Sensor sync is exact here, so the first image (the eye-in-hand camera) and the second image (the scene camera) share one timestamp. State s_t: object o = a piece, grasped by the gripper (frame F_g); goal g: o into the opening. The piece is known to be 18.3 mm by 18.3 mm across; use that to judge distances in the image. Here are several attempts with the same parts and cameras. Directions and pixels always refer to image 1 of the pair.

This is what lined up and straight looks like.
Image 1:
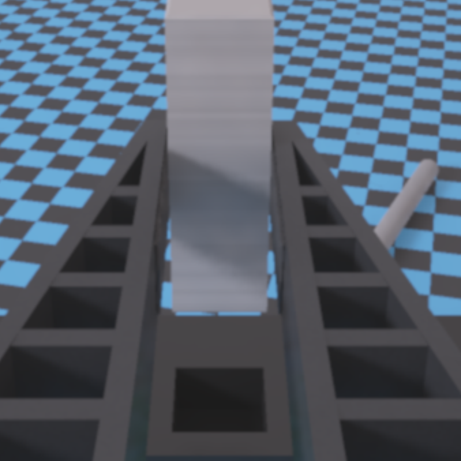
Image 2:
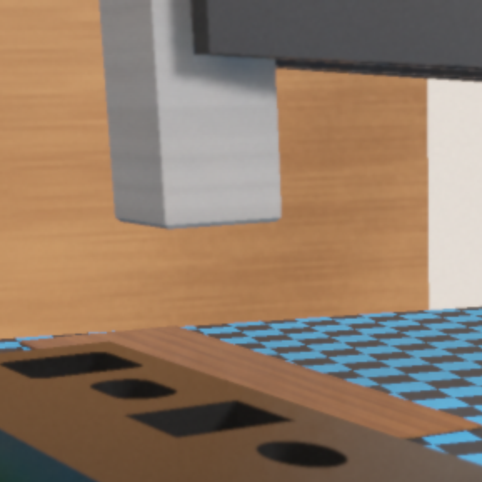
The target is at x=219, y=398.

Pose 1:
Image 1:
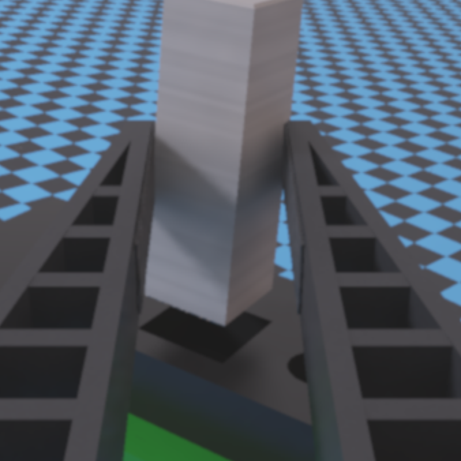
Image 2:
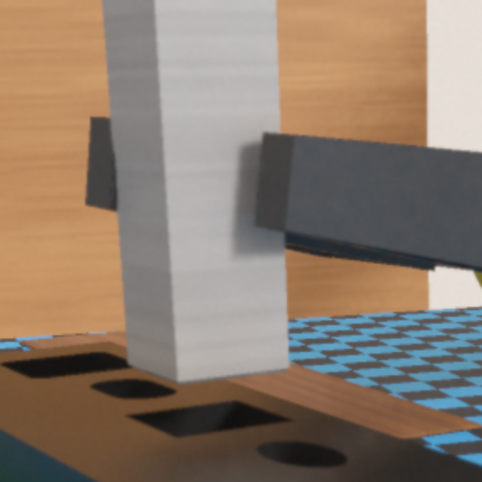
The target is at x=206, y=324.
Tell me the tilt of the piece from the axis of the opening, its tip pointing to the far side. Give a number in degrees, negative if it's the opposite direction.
0
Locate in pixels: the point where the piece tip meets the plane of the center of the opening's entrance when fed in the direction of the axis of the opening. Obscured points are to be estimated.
x=206, y=326

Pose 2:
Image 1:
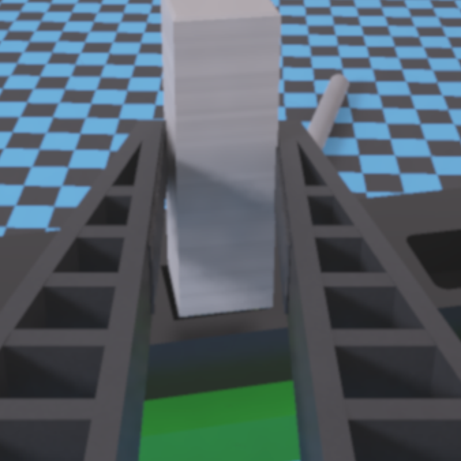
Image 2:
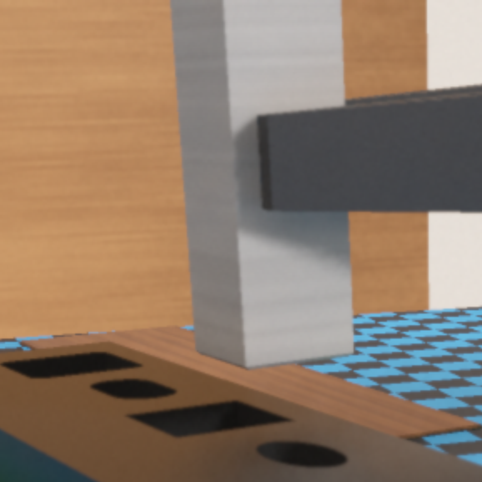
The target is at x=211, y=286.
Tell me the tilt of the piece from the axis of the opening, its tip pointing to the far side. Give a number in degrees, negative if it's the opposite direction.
-1
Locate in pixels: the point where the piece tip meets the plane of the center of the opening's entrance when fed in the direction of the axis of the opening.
x=218, y=320

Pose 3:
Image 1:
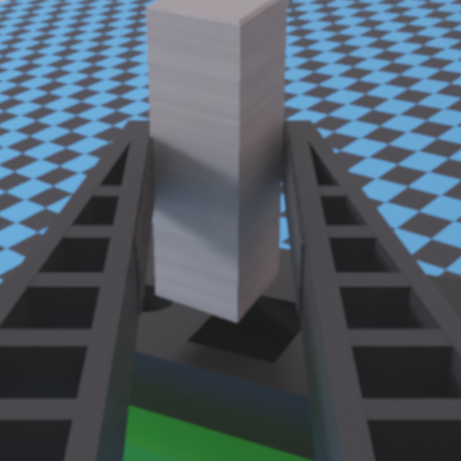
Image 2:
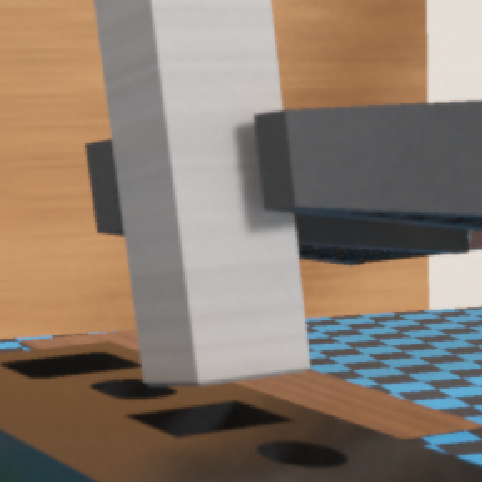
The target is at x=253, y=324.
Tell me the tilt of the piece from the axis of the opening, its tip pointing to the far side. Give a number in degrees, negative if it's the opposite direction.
5
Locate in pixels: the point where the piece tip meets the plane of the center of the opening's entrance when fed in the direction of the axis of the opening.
x=222, y=316
